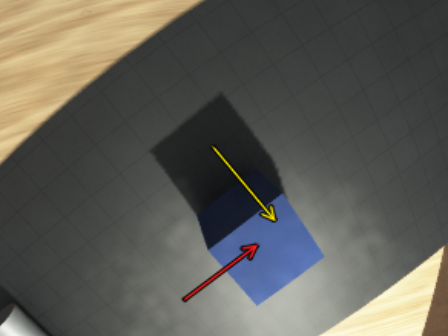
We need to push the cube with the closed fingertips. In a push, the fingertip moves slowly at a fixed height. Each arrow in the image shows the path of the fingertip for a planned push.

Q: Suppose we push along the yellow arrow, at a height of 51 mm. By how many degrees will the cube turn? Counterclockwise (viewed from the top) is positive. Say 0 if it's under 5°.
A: -26
